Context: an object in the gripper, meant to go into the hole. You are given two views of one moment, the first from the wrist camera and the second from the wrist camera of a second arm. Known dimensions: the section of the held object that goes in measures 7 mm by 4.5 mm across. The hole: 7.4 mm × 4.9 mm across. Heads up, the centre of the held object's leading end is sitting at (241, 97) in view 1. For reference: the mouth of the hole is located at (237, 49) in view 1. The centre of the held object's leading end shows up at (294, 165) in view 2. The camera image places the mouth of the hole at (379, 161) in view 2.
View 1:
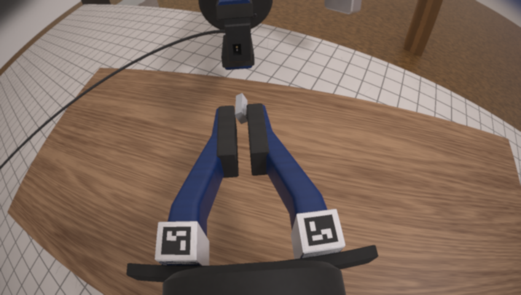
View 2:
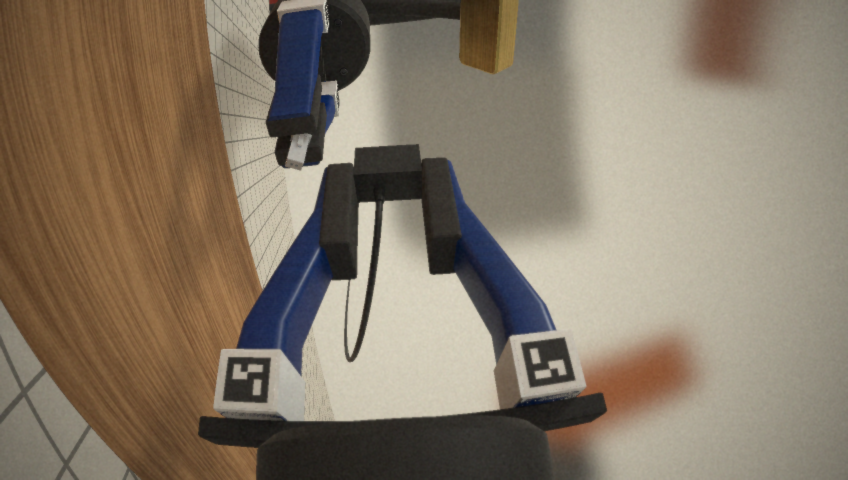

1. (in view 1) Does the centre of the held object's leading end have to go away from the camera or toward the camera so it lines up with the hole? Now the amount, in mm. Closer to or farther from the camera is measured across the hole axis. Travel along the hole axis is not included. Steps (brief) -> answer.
View 1: leading end at (241, 97), hole at (237, 49)
View 2: leading end at (294, 165), hole at (379, 161)
Let g be the gap along the axis, d the offset away from view 1's camera, and s the offset to the right in view 1
s ≈ 1.6 mm
In view 1 it looks 31.5 mm out along the axis: 0.43 g + 0.9 d - 0.01 s = 31.5
In view 2 it looks -0.4 mm out along the axis: 0.65 g - 0.07 d + 0.75 s = -0.4
Solving: g = 1.2 mm, d = 34.4 mm
=> Toward, 34.4 mm
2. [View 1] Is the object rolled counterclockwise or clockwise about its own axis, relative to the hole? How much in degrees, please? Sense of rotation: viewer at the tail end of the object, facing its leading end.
Counterclockwise, 26°
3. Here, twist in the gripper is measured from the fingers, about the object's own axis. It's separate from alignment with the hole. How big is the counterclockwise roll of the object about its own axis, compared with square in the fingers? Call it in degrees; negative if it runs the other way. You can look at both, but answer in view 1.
26
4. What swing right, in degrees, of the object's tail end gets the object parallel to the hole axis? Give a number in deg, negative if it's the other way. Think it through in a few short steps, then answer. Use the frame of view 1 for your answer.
Leading end at (241, 97)
20 mm back along its center line: (241, 118)
If it were straight, that would be at (242, 117)
The difference has a component of 1.7 px left
At about 1.68 px/mm, that's 1.7 / 1.68 = 1.0 mm
Its tail end leans asin(1.0 / 20) = 3° that way, so its leading end points right
=> 3
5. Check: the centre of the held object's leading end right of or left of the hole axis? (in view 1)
Right
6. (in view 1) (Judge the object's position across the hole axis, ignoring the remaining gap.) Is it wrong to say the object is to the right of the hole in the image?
No
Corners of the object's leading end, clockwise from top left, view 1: (236, 95), (242, 92), (247, 100), (241, 102)
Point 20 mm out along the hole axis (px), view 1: (237, 66)
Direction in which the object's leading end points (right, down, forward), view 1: [-0.03, -0.73, 0.68]
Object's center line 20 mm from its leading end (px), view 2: (301, 136)
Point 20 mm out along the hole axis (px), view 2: (379, 131)
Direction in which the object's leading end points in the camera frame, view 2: [0.08, 0.74, -0.67]
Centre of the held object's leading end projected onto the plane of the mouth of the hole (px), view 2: (293, 166)
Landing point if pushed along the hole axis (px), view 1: (241, 96)
